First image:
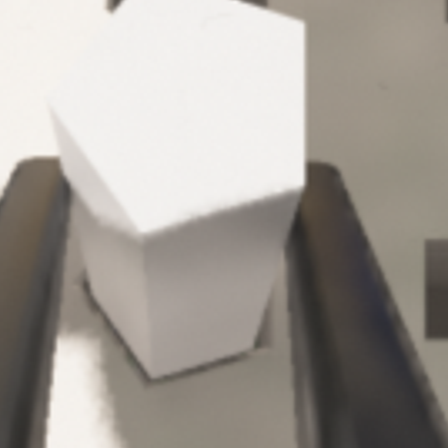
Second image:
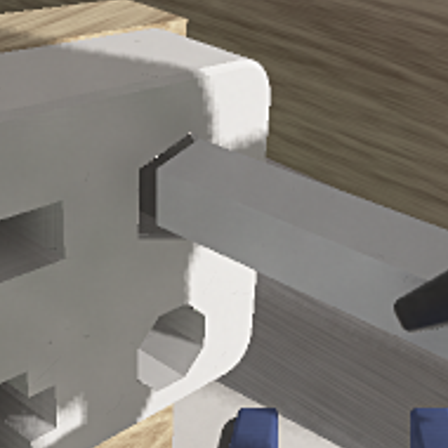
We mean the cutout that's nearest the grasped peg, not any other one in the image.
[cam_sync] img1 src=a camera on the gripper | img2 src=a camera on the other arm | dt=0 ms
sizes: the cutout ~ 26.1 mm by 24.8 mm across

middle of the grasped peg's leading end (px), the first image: (181, 296)
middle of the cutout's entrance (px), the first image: (182, 285)
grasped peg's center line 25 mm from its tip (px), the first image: (182, 264)
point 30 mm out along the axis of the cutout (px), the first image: (180, 234)
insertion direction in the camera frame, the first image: [0.00, 0.26, 0.97]
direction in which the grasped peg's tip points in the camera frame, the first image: [-0.02, 0.21, 0.98]
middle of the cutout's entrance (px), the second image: (177, 191)
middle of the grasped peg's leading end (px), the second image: (188, 187)
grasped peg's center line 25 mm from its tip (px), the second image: (266, 220)
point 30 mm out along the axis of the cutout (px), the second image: (272, 236)
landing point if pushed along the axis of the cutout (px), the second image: (178, 182)
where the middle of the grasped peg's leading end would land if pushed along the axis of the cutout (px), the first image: (181, 301)
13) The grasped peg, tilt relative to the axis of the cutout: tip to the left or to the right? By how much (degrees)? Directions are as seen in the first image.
1° left
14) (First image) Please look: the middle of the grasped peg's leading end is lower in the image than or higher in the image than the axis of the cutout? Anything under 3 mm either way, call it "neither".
neither
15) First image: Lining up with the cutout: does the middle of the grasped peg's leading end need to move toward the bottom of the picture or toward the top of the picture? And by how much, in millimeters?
2.2 mm up
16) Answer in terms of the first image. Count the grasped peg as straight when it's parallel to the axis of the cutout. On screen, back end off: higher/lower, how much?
Lower, 3°
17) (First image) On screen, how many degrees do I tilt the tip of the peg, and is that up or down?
3°, down
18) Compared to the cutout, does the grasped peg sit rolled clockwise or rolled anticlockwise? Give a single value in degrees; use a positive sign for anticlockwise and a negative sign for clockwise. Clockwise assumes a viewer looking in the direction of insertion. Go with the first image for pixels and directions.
0
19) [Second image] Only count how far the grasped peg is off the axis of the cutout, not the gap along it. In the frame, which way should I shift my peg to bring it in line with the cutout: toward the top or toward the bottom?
bottom
